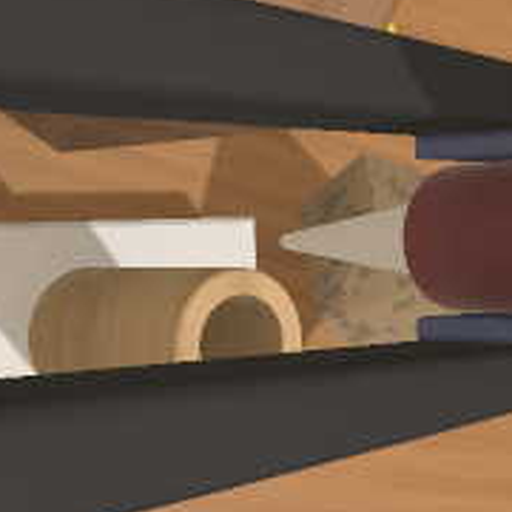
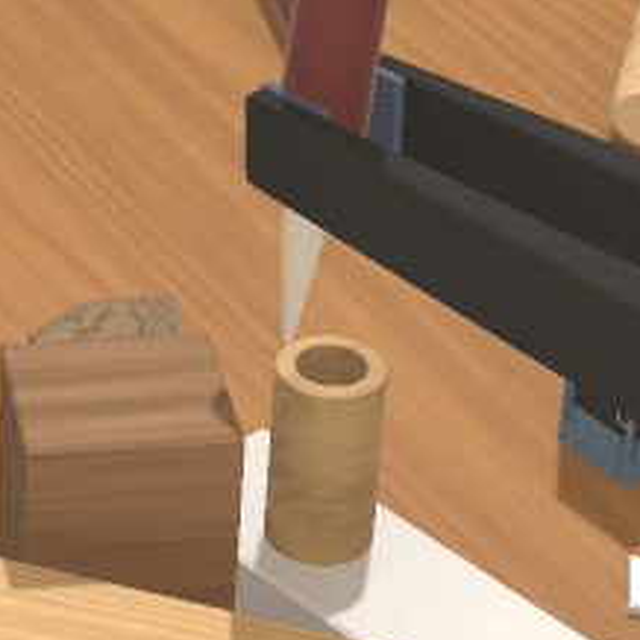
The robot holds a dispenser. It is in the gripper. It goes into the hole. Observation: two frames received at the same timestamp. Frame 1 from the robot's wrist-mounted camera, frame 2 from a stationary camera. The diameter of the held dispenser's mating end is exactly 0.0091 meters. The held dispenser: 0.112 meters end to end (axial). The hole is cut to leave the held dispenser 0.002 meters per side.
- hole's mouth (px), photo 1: [242, 345]
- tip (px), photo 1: [286, 241]
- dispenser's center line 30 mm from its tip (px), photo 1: [438, 238]
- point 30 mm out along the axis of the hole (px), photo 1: [400, 356]
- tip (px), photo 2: [286, 340]
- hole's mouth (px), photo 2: [331, 365]
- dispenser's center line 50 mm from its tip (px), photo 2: [324, 104]
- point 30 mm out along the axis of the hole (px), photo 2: [342, 221]
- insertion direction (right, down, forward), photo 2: [0.00, 0.89, 0.46]
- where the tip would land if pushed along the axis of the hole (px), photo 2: [283, 395]
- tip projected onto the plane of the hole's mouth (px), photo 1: [231, 242]
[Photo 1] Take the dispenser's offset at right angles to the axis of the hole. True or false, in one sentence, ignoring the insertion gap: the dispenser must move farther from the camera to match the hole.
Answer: True, it must move farther from the camera.
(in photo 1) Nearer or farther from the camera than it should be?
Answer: nearer
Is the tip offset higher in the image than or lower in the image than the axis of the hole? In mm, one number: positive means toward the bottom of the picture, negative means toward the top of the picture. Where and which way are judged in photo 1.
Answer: -13
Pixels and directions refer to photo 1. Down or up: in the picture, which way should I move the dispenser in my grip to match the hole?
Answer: down
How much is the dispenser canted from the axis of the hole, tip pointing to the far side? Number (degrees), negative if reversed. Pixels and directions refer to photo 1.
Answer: 6
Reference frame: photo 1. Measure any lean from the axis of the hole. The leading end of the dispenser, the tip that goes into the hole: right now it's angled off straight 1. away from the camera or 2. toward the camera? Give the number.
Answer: 1
